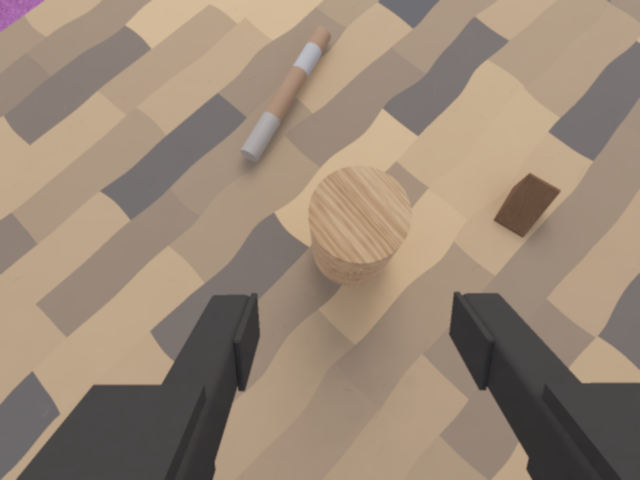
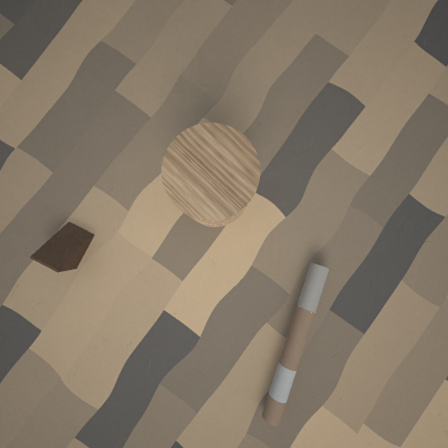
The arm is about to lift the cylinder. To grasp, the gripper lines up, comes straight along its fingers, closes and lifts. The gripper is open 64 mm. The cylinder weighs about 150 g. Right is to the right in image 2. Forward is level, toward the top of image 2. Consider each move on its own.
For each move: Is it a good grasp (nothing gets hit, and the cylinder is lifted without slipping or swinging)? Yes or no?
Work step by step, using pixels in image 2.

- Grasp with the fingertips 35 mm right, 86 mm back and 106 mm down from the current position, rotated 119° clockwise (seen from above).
Open fingertips: [250, 246] and [282, 159]
Their height above the table: 67 mm
Way in: clear.
Between the pads: nothing. They close 5 mm to the side of it.
Answer: No

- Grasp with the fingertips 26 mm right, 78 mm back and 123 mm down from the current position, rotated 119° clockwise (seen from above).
Open fingertips: [235, 234] and [264, 156]
Their height above the table: 50 mm
Way in: clear.
The fingers overlap it by 15 mm from their tips.
They meet a corner or a slope.
That's too steep for friction to hold.
Answer: No
